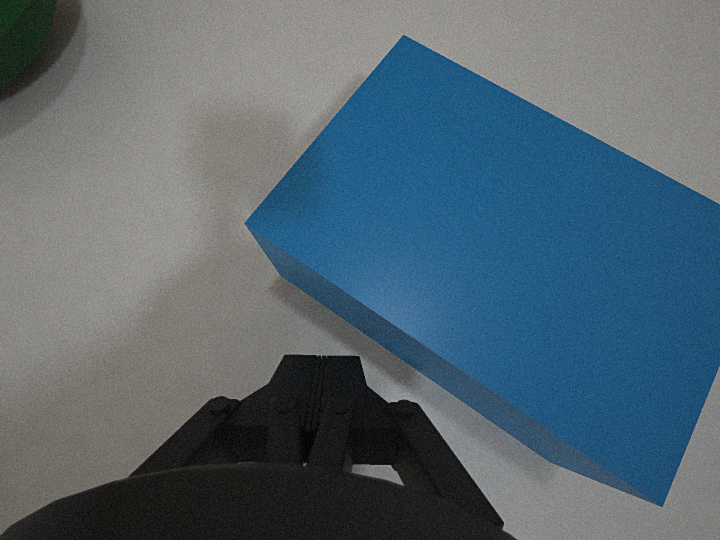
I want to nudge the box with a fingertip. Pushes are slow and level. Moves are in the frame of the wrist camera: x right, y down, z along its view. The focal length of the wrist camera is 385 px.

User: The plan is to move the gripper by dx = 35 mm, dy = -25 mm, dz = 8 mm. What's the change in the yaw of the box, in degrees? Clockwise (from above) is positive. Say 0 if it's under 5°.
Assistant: 0

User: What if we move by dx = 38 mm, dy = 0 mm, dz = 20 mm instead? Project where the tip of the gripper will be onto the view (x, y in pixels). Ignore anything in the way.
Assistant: [438, 356]
